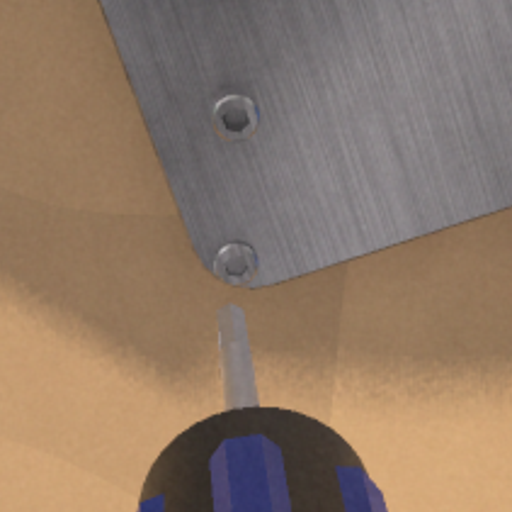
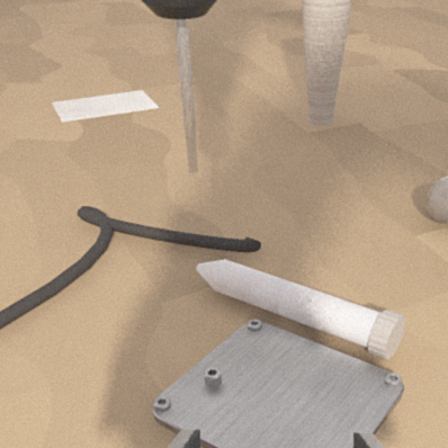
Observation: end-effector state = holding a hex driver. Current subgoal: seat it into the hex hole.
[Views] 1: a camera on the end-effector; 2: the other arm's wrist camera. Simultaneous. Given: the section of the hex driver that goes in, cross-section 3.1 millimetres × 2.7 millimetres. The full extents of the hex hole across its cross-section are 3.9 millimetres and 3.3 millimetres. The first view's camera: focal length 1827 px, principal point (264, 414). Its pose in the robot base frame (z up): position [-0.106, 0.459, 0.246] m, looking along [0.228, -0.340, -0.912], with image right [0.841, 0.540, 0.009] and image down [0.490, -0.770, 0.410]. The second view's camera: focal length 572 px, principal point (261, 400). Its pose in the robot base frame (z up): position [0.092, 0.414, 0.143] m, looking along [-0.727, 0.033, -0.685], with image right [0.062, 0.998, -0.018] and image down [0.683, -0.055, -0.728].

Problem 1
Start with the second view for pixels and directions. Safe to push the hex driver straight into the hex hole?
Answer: No. Tilt the hex driver's back end 3° further from the camera, pivoting on its tip. Roll it 18° anticlockwise, as seen from its back end. Then guide it straight in.
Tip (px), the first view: (230, 316)
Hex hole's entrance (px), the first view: (235, 119)
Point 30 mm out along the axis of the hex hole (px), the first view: (234, 185)
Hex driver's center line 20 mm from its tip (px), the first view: (241, 401)
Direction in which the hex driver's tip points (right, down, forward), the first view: [-0.07, -0.42, 0.91]
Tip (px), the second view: (193, 171)
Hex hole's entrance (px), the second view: (212, 372)
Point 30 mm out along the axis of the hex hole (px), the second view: (205, 304)
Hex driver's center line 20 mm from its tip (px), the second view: (187, 95)
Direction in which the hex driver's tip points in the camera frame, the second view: [-0.01, 0.69, 0.72]
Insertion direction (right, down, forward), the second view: [0.02, 0.73, 0.69]
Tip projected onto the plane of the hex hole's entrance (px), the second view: (213, 371)
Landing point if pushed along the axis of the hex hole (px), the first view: (234, 115)

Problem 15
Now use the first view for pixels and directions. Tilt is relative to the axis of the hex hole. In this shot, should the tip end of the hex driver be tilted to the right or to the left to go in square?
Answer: It should be tilted to the right.

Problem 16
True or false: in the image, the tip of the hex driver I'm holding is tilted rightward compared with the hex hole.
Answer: False
